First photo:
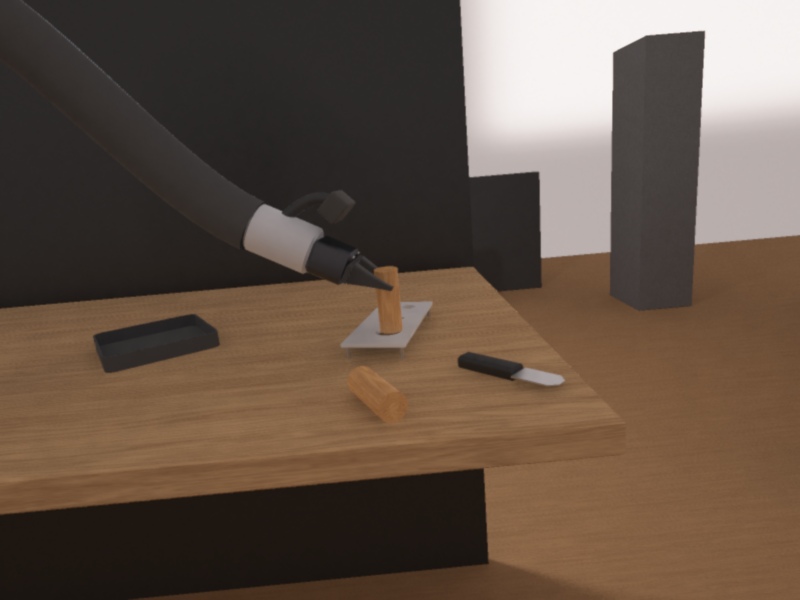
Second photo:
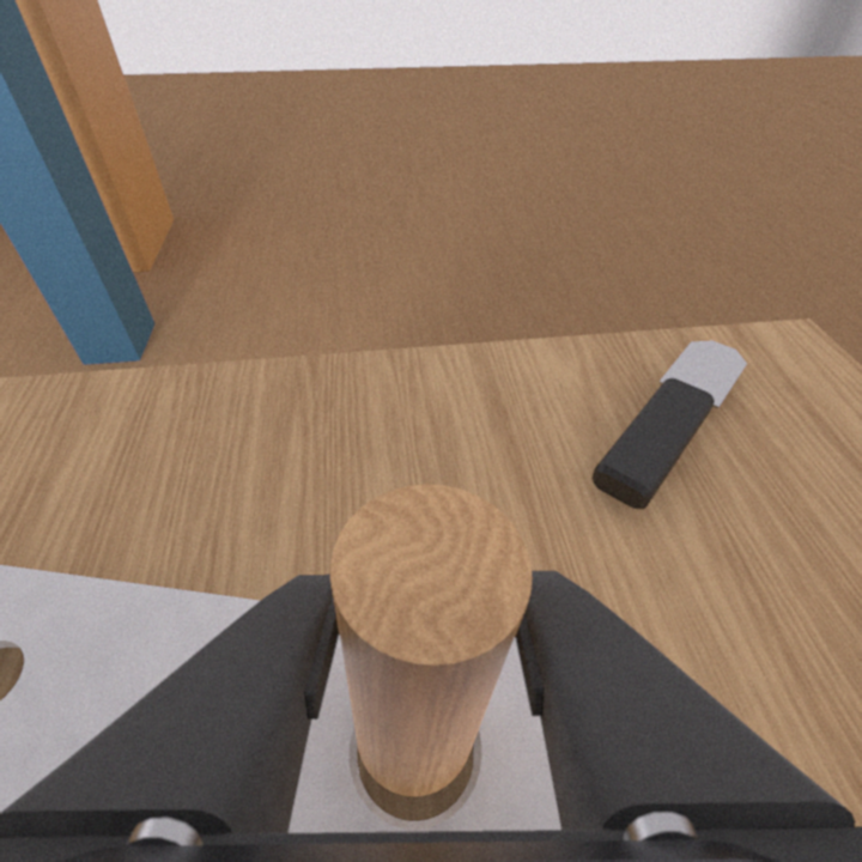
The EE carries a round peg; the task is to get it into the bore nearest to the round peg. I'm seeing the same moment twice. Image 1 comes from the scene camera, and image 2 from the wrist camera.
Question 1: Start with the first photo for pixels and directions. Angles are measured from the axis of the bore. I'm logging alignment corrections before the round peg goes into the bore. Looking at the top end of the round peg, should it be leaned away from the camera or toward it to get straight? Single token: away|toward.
away
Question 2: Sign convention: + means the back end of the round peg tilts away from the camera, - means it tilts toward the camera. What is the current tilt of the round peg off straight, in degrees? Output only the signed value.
-2.8
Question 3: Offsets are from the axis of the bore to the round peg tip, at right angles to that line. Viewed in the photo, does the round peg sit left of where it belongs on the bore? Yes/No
No
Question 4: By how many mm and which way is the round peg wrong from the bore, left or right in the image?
3.7 mm right
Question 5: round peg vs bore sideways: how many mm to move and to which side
3.7 mm, left
